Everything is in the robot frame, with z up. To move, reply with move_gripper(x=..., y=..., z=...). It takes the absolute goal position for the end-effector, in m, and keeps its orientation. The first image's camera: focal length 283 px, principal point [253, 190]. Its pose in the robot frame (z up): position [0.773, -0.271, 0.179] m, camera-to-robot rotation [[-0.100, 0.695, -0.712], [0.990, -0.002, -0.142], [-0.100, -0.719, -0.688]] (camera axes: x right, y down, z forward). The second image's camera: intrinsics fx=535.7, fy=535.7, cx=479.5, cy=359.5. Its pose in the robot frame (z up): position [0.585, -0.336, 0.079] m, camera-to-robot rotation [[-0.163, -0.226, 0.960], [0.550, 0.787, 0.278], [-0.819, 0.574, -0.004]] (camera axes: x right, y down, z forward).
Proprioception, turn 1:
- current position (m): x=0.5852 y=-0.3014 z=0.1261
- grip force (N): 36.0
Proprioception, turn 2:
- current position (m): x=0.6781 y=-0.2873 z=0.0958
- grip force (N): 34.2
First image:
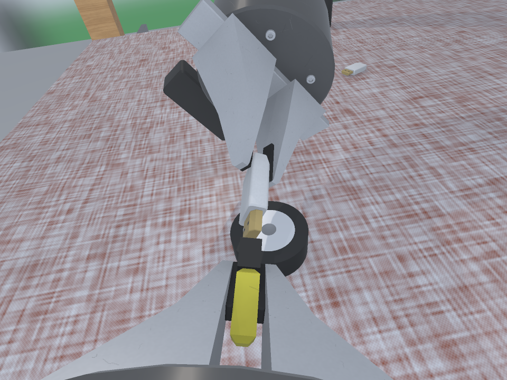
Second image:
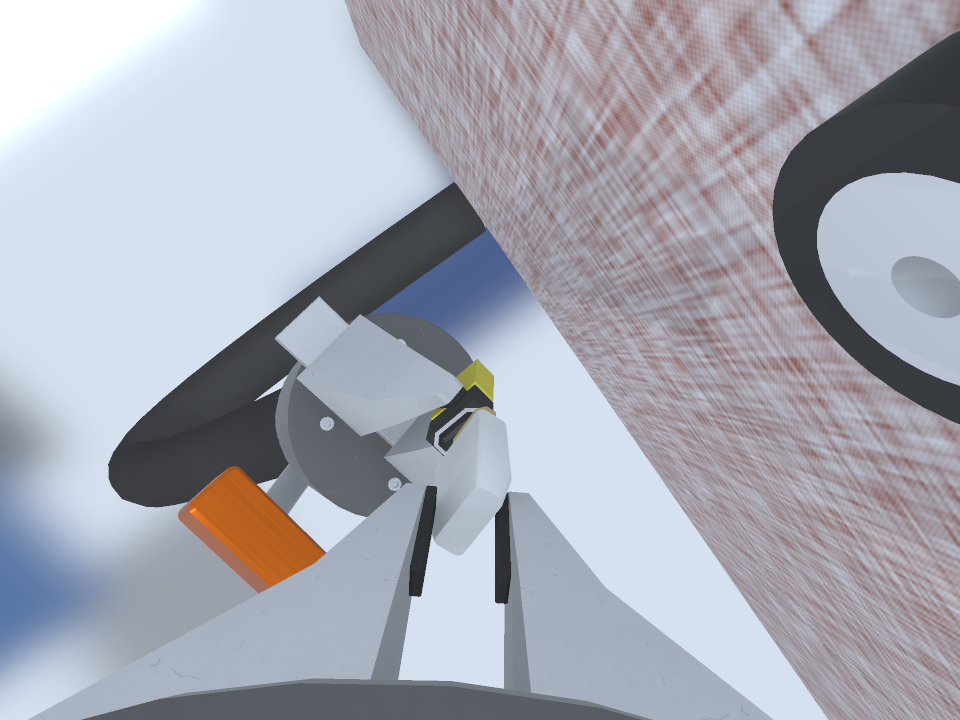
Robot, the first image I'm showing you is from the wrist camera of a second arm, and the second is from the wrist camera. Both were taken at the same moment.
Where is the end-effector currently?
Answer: x=0.6781 y=-0.2873 z=0.0958
